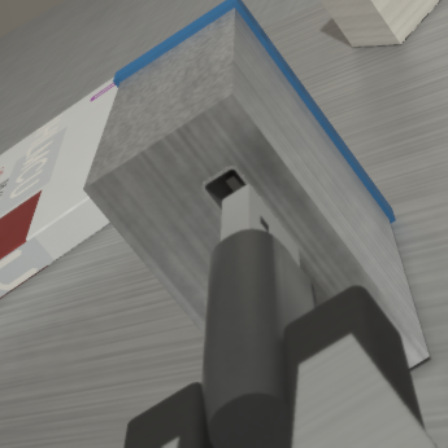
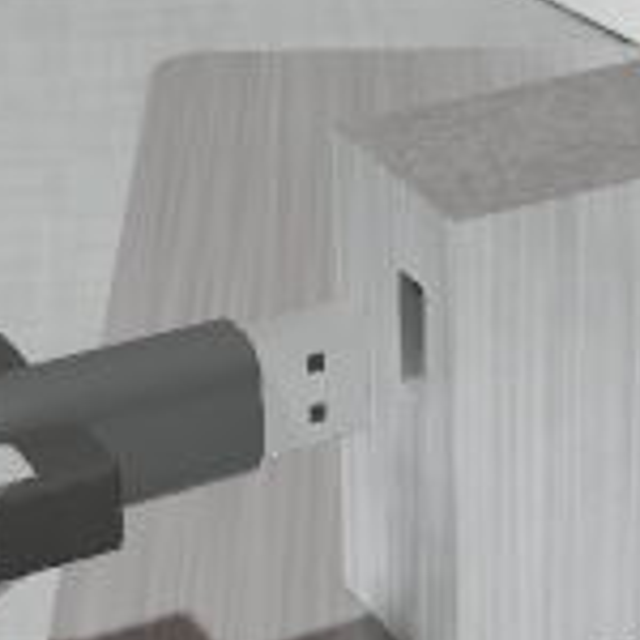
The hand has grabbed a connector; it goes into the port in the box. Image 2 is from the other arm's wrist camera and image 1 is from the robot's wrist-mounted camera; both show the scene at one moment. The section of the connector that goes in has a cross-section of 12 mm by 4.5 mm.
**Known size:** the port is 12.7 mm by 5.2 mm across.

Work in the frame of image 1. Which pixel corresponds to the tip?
[260, 223]
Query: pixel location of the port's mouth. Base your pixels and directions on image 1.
[243, 209]
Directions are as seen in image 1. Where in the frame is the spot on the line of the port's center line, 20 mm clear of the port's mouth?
[243, 298]
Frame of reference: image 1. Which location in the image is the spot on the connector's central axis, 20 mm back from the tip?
[263, 321]
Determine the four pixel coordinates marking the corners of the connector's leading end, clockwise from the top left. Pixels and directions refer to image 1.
[221, 199], [249, 182], [298, 246], [271, 263]
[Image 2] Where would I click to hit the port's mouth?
[412, 336]
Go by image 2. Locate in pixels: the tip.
[361, 363]
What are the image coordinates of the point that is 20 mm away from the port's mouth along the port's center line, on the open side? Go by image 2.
[220, 386]
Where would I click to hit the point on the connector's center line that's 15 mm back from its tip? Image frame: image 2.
[213, 401]
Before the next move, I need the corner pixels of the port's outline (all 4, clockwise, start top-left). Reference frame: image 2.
[399, 266], [424, 288], [425, 406], [401, 383]
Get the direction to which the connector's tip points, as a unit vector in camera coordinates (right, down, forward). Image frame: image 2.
[0.87, -0.21, 0.46]
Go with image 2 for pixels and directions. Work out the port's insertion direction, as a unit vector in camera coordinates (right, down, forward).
[0.87, -0.21, 0.46]
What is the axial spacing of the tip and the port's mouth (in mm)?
7.0 mm
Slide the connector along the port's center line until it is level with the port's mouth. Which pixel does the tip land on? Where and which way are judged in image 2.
[427, 346]
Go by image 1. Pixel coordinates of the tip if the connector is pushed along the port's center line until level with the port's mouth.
[259, 196]
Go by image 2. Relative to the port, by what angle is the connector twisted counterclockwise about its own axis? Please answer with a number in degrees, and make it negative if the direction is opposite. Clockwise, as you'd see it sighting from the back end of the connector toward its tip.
0
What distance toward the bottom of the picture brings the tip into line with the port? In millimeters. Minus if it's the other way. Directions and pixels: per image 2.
-1.2
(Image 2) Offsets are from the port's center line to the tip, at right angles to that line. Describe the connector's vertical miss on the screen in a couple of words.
Too far down
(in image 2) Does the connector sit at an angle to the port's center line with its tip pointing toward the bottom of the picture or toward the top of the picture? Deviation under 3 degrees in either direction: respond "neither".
neither
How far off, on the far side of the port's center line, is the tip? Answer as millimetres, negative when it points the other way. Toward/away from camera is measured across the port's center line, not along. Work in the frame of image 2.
-2.8
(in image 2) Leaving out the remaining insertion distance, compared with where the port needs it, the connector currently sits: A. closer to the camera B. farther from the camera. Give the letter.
A
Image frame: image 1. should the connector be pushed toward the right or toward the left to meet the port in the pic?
toward the left
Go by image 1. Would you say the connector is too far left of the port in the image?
No
